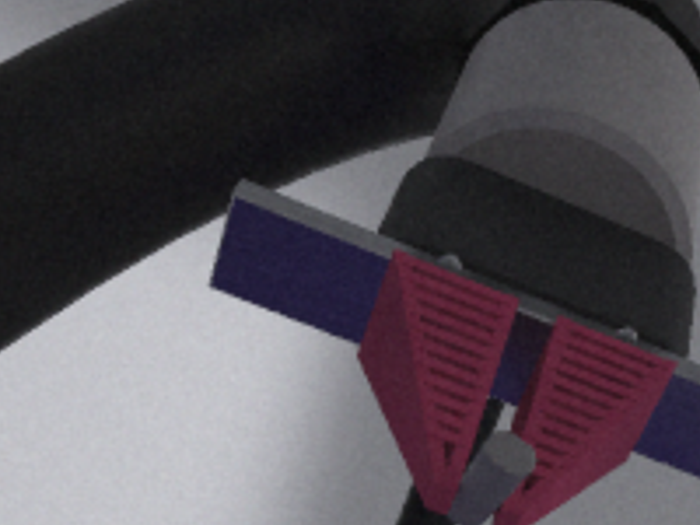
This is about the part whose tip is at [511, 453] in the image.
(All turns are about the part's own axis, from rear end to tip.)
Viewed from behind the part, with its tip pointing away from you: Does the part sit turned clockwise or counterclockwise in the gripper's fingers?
counterclockwise
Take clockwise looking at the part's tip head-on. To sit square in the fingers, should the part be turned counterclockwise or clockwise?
counterclockwise
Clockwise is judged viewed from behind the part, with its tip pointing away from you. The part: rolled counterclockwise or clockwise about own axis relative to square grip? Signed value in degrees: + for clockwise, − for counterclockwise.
-16
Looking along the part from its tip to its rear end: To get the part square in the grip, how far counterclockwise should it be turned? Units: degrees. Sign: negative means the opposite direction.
16
